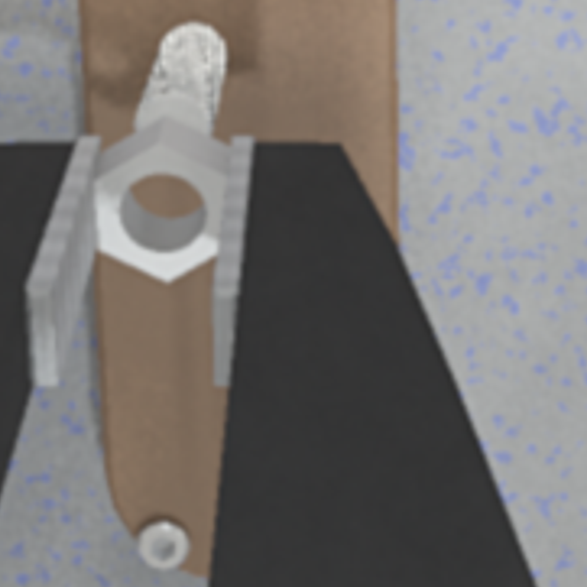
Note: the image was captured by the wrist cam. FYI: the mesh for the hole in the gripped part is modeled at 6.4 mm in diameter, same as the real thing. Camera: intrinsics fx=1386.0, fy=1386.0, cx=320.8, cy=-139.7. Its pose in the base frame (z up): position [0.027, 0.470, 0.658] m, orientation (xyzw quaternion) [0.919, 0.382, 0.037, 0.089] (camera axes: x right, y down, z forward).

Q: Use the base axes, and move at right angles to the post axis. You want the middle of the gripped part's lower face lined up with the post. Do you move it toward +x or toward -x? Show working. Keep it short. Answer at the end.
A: Move to the right ≈ -0.8 mm, along [0.87, 0.50, 0.00]
Move away from the viewer ≈ -3.9 mm, along [0.50, -0.87, 0.00]
x: -0.8 × 0.87 + -3.9 × 0.5 = -2.6 mm
Final answer: -x
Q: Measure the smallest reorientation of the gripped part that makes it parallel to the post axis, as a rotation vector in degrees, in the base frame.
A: [-2, -2, 0]
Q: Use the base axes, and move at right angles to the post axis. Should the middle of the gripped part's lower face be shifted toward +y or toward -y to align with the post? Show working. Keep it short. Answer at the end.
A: Move to the right ≈ -0.8 mm, along [0.87, 0.50, 0.00]
Move away from the viewer ≈ -3.9 mm, along [0.50, -0.87, 0.00]
y: -0.8 × 0.5 + -3.9 × -0.87 = 3.0 mm
Final answer: +y
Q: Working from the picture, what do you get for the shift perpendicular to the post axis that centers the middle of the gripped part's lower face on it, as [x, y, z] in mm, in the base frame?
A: [-2.6, 3.0, 0.0]
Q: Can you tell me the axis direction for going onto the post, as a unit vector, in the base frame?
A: [0.00, 0.00, -1.00]
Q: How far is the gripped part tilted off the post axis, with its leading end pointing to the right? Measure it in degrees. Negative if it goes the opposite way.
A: -1
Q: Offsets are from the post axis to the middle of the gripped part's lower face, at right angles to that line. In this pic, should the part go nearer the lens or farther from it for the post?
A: Nearer
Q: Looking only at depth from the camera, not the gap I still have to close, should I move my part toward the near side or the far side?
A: Toward the near side.
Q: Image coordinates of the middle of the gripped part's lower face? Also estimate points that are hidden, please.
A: x=170, y=180
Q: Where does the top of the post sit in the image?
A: x=173, y=129
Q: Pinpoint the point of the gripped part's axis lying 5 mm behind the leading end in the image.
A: x=163, y=212
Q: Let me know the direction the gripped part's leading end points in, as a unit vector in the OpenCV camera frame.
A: [0.00, -0.25, 0.97]
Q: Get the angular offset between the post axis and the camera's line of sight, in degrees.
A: 23 deg
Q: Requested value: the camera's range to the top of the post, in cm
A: 10.8 cm
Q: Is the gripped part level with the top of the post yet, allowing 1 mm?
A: Yes
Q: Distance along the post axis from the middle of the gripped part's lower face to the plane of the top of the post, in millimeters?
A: 0.4 mm
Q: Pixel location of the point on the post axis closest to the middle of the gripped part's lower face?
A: x=172, y=131
